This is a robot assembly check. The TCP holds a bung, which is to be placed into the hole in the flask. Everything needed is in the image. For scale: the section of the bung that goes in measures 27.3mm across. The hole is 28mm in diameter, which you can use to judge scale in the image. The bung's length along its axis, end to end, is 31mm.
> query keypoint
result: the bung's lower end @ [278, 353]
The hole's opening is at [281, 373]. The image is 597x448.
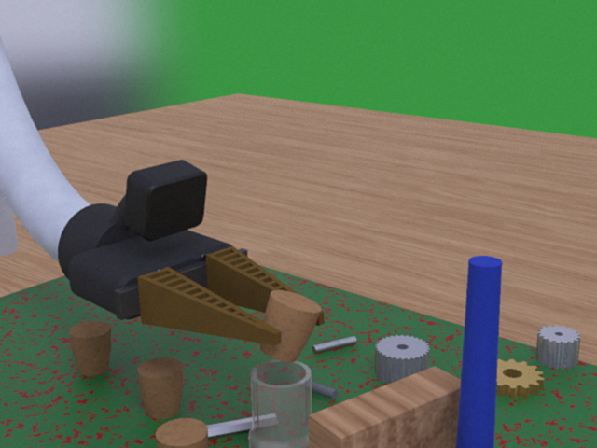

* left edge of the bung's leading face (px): [260, 347]
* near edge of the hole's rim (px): [281, 385]
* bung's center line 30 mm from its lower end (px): [295, 303]
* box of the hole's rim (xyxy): [255, 361, 306, 385]
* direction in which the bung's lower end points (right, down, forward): [-0.31, 0.93, 0.19]
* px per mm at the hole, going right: 1.8
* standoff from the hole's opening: 12.4 mm
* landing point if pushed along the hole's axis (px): [278, 373]

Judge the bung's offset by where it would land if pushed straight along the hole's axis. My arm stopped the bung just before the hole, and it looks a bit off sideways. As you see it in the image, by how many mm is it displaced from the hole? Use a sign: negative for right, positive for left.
+1.2 mm

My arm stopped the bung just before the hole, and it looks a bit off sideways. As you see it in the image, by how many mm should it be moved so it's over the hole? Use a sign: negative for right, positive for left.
-1.2 mm

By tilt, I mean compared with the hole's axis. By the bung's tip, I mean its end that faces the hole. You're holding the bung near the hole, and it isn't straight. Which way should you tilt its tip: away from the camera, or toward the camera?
away

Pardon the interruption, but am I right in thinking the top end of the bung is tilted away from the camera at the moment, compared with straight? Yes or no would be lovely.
Yes

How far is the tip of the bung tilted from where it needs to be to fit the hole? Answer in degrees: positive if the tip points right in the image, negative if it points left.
-19°

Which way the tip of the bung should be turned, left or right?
It should be turned to the right.
